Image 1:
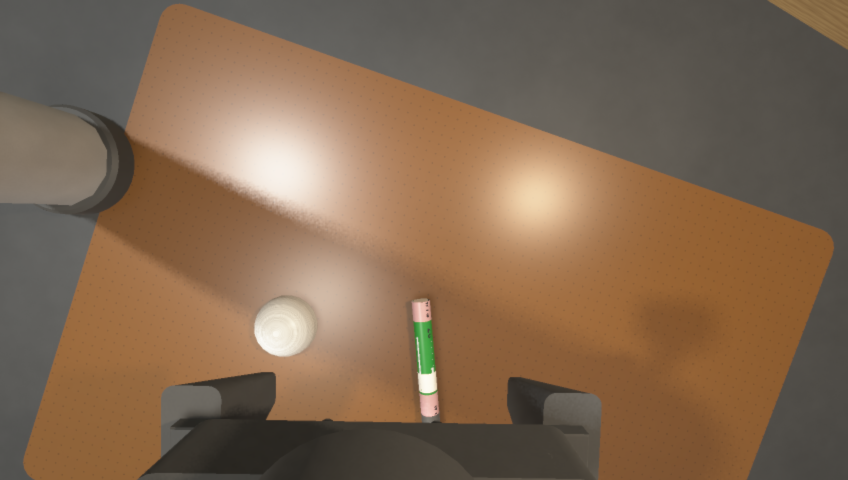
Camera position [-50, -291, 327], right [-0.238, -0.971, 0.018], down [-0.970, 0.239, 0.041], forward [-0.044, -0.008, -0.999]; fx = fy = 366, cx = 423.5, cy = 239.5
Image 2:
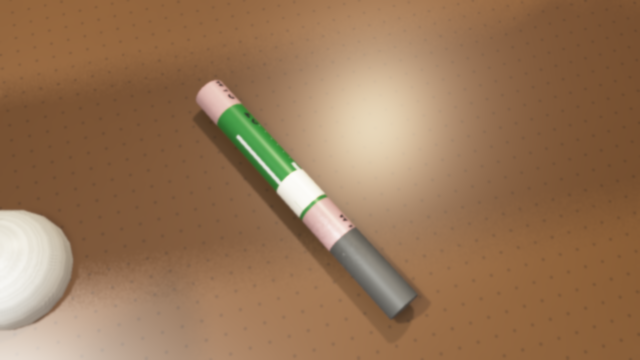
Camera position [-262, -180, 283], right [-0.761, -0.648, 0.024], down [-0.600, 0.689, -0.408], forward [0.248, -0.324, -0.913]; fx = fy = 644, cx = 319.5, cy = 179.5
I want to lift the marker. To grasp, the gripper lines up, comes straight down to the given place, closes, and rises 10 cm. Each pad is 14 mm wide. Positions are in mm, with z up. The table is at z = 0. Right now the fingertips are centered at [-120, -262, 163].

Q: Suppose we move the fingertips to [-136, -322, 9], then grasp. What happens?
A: A finger hits the marker on the way in.

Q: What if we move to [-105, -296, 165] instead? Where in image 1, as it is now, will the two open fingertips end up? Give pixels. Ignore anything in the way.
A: [339, 338] and [572, 343]

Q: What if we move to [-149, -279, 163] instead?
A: [328, 438] and [557, 442]

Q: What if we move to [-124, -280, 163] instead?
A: [316, 386] and [547, 390]

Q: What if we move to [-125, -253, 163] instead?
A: [258, 403] and [490, 407]
